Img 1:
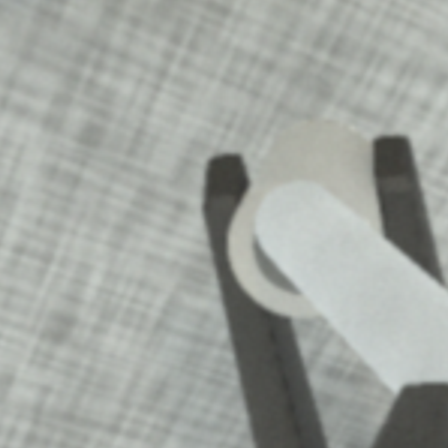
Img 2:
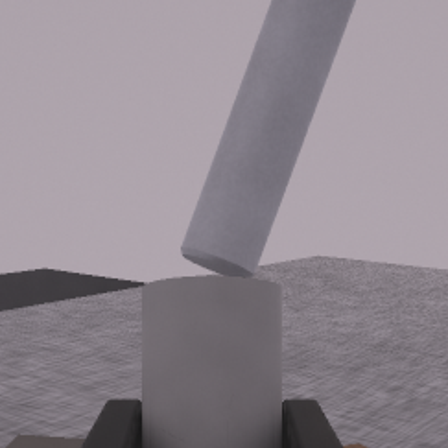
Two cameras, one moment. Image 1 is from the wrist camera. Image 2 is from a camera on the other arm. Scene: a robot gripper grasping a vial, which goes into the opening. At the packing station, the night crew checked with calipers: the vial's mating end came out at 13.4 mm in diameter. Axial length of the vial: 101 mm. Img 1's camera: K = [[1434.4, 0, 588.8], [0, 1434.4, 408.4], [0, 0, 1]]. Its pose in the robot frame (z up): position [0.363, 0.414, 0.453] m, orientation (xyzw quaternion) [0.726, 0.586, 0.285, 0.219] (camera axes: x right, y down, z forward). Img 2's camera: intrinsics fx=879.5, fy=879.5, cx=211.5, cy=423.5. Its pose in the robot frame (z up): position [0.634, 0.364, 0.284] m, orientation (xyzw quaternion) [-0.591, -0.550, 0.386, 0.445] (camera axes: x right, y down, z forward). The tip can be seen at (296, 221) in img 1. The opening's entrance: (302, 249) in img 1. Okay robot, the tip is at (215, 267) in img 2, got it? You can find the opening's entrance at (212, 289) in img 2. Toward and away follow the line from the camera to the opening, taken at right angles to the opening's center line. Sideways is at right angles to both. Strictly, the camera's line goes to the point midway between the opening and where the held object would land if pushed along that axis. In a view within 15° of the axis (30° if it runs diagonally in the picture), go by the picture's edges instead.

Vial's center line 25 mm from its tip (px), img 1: (346, 269)
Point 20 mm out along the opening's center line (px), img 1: (290, 286)
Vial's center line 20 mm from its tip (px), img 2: (256, 156)
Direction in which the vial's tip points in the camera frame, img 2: [-0.35, 0.94, 0.04]
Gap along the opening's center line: 4.6 mm
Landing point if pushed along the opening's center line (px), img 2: (215, 294)
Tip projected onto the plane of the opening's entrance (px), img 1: (299, 214)
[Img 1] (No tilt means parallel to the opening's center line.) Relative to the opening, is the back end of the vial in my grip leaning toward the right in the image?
Yes
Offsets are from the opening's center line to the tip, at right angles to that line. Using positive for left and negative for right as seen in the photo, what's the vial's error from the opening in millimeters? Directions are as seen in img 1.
+2.1 mm
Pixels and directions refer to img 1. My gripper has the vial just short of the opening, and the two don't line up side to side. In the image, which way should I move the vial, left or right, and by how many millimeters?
Right, 2.1 mm
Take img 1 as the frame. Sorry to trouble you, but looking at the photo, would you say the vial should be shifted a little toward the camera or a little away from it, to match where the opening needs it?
away
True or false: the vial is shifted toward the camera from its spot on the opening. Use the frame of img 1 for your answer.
True
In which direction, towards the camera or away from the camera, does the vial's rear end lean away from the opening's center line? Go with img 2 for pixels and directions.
Towards
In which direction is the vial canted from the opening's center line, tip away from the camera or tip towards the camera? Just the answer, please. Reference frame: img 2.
Away
